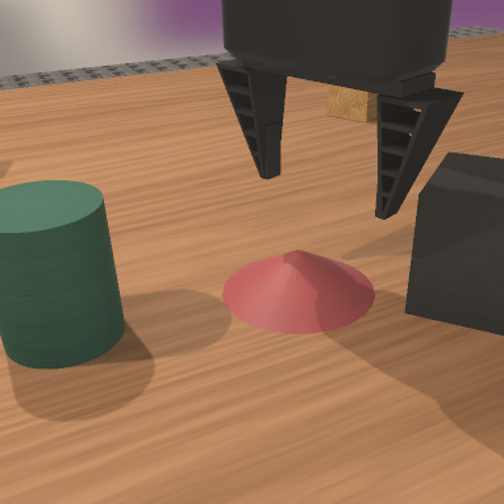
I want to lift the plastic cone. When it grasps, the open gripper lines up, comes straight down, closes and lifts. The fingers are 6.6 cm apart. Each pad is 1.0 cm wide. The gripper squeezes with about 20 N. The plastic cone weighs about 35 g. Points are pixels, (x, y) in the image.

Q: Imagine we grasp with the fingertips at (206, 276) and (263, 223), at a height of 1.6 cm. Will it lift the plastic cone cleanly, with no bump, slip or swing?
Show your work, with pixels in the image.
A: Way in: clear.
Between the pads: nothing. They close 1.1 cm short of it.
Answer: No.
